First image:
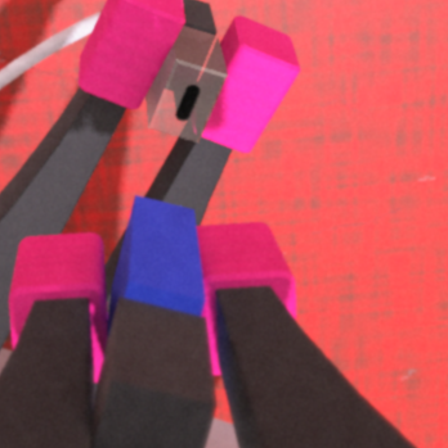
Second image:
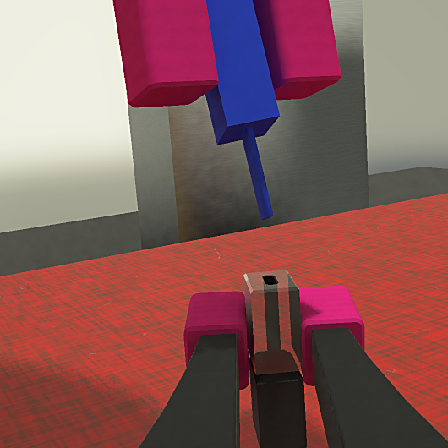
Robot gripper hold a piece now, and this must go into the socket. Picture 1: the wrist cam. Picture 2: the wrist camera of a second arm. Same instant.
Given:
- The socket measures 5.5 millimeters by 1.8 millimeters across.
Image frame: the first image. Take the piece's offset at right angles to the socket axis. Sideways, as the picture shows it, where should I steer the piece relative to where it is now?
Further right
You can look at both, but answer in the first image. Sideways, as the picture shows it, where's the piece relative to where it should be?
Too far left
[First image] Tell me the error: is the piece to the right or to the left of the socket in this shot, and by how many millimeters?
To the left, 6.6 millimeters
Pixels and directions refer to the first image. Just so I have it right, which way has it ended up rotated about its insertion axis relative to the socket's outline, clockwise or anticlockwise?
Anticlockwise
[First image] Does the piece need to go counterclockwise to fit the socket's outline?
No
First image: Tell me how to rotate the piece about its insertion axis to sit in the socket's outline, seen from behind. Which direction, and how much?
Clockwise, 5 degrees
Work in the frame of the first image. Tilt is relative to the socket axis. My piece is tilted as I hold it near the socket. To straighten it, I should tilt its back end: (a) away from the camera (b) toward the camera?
a
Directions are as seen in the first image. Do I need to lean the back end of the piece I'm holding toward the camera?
No.
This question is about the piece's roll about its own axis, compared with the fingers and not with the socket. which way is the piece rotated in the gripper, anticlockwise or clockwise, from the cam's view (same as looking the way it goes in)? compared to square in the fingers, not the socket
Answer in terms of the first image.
clockwise
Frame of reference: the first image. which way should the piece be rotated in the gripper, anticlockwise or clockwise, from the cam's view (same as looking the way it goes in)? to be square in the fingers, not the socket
anticlockwise
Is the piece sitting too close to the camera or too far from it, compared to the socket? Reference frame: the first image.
Too far
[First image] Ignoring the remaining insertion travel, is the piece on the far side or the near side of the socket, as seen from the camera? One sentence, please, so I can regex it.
It is on the far side.
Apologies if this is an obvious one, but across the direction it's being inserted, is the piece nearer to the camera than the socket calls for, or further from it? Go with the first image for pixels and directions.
further
